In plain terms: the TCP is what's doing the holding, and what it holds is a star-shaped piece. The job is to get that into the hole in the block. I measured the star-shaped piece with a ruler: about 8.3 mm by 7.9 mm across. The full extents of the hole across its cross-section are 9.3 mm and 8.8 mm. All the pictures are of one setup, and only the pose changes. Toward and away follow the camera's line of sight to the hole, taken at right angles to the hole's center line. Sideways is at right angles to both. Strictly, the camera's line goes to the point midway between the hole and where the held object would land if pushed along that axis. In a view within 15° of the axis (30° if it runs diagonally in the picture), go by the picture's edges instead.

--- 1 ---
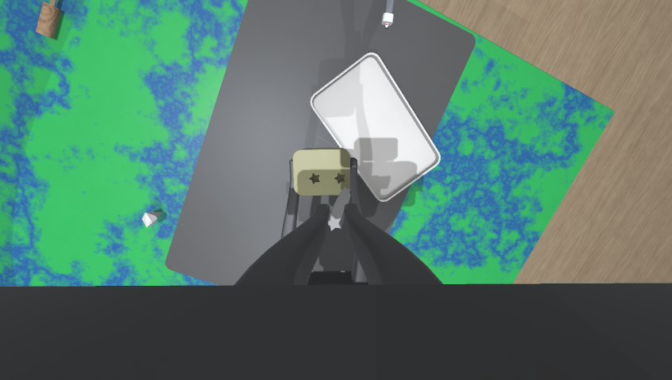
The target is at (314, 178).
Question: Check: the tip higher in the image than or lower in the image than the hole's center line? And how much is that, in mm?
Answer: 9.9 mm lower

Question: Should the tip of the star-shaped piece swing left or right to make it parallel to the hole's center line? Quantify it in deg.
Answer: 6° left

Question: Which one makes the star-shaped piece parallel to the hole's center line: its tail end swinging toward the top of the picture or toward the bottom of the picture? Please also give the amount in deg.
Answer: 0°

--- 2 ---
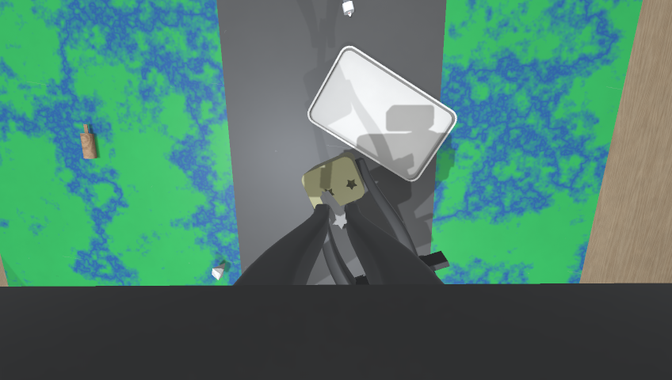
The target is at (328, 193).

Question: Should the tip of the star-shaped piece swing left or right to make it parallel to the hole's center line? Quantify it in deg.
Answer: 9° right

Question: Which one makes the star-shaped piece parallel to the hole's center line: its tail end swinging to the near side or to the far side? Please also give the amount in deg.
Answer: 11° to the far side

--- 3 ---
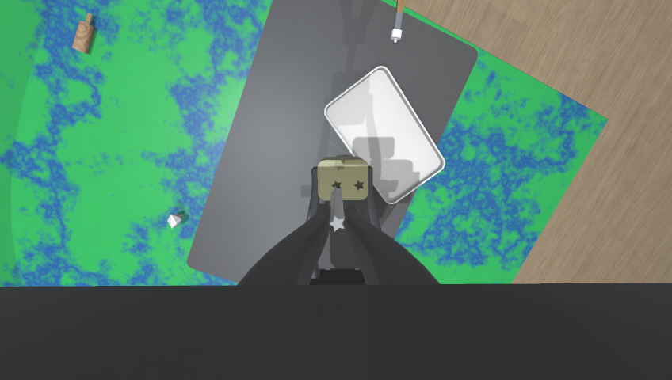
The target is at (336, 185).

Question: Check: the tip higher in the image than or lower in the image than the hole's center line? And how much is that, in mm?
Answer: 0.0 mm

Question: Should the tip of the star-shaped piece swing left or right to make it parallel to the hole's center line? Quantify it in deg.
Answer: 0°

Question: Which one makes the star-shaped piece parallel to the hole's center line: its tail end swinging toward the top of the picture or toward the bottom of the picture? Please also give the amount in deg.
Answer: 0°

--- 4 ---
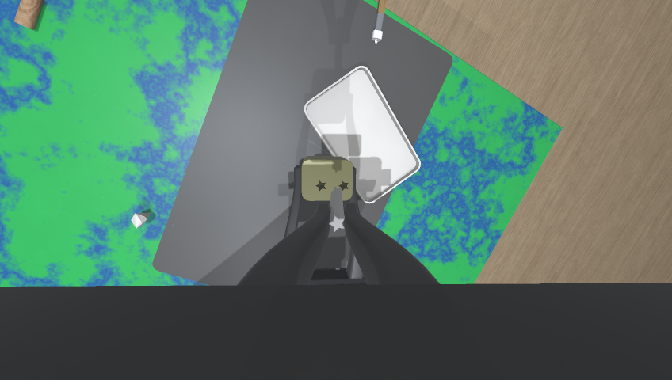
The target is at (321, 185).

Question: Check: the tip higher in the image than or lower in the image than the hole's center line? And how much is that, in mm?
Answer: 0.2 mm lower

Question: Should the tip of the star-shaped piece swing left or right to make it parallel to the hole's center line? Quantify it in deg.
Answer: 6° left

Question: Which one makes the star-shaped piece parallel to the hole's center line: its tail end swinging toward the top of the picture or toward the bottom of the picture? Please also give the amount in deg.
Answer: 1° down

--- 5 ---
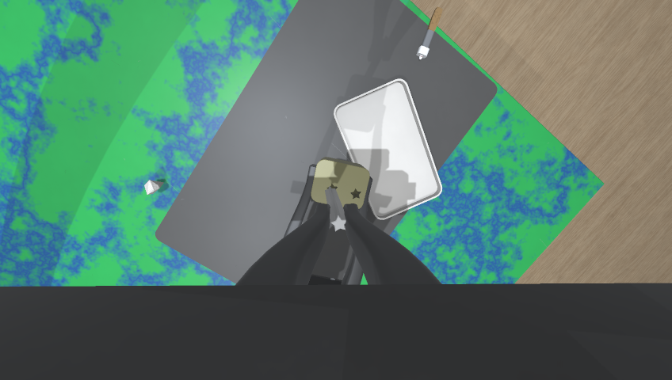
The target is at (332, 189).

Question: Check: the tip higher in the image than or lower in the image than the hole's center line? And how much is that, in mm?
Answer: 0.6 mm higher

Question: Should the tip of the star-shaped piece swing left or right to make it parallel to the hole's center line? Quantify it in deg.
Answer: 4° right

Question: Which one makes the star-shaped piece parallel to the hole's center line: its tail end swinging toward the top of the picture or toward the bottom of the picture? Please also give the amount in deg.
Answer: 1° up

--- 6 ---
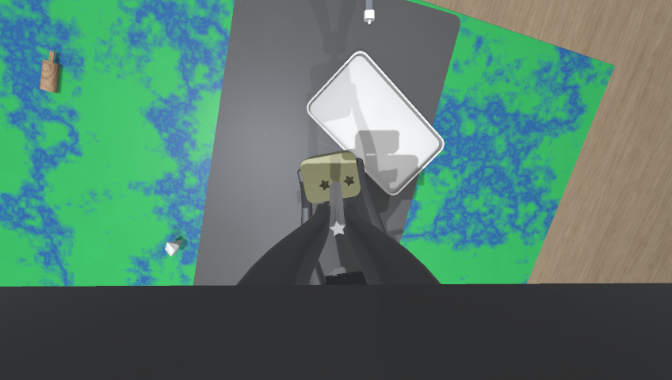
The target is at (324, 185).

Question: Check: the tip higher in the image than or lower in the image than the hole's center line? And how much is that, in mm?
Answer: 1.2 mm higher

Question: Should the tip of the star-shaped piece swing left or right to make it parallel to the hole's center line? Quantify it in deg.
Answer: 1° right

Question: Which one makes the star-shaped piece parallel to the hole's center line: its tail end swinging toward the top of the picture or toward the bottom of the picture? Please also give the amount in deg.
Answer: 6° up

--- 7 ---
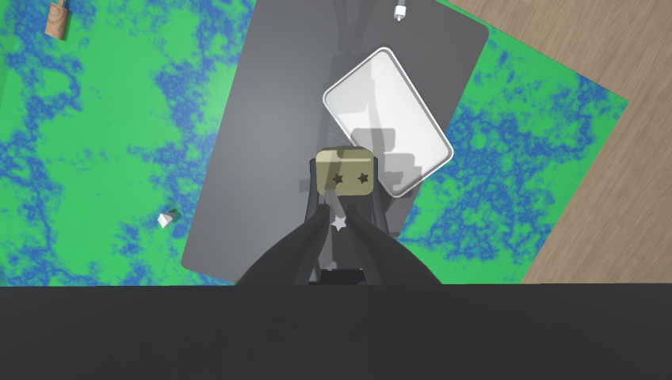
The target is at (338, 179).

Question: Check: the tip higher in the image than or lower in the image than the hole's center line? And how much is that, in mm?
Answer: 9.9 mm lower

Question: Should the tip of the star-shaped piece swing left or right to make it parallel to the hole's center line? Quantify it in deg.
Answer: 5° right

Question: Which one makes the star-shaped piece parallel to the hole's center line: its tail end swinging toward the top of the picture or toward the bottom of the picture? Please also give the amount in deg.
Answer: 2° down

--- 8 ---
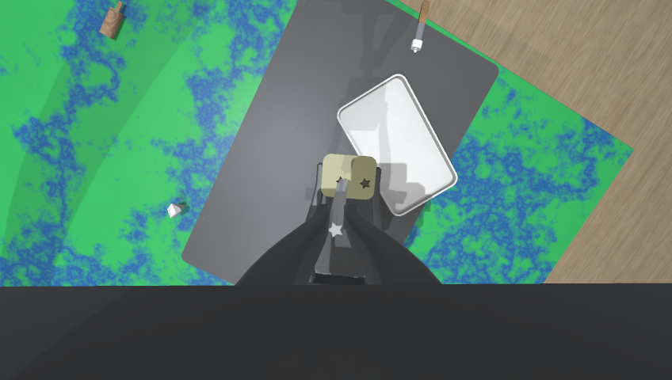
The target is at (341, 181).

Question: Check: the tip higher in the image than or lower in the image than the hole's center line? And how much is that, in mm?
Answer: 0.4 mm higher

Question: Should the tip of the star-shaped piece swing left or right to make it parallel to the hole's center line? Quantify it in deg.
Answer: 1° left

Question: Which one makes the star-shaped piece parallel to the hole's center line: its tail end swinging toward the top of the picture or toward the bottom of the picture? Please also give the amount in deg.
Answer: 11° up
